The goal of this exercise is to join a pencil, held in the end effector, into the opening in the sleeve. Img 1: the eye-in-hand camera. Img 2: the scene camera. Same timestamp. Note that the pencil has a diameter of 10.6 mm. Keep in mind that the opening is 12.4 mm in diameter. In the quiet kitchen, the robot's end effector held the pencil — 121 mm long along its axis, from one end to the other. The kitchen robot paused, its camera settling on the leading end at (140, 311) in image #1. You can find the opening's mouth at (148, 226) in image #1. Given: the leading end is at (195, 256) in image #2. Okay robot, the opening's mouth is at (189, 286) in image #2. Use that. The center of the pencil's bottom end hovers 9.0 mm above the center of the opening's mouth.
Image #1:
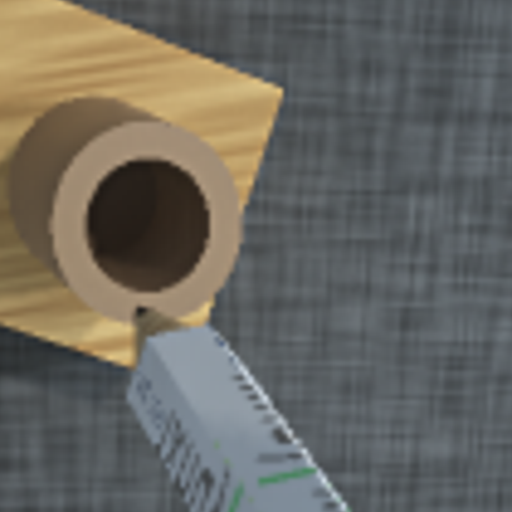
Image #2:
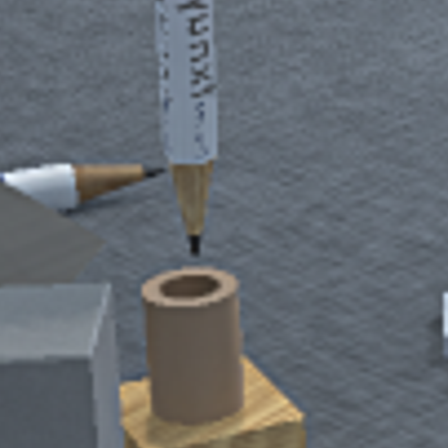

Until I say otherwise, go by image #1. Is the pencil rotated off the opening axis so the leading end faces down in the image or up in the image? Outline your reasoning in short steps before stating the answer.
Leading end at (140, 311)
50 mm back along its center line: (261, 500)
If it were straight, that would be at (291, 437)
The difference has a component of 62.2 px down in the image
At about 13.51 px/mm, that's 62.2 / 13.51 = 4.6 mm
Its tail end leans asin(4.6 / 50) = 5° that way, so its leading end points up in the image
Final answer: up
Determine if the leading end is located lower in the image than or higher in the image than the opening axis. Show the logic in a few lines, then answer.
Leading end at (140, 311), opening at (148, 226)
Gap along the axis ≈ 9.0 mm
Pushed straight in, it lands at (119, 294)
Its miss has a component of 66.7 px down in the image
Scale that way ≈ 10.79 px/mm
Offset = 66.7 / 10.79 = 6.2 mm
Final answer: lower
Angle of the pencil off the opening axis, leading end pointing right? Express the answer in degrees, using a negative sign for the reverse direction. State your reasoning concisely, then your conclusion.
Leading end at (140, 311)
50 mm back along its center line: (261, 500)
If it were straight, that would be at (291, 437)
The difference has a component of 28.4 px left
At about 13.04 px/mm, that's 28.4 / 13.04 = 2.2 mm
Its tail end leans asin(2.2 / 50) = 3° that way, so its leading end points right
Final answer: 3
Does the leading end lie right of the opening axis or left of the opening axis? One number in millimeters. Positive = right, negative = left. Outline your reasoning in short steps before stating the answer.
Leading end at (140, 311), opening at (148, 226)
Gap along the axis ≈ 9.0 mm
Pushed straight in, it lands at (119, 294)
Its miss has a component of 29.9 px left
Scale that way ≈ 10.1 px/mm
Offset = 29.9 / 10.1 = 3.0 mm
Final answer: -3.0
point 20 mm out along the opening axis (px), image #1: (199, 260)
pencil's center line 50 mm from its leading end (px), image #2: (184, 17)
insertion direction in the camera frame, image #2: [0.04, 0.96, 0.26]
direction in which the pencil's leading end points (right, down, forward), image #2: [0.01, 0.94, 0.35]
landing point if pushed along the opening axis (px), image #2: (198, 299)
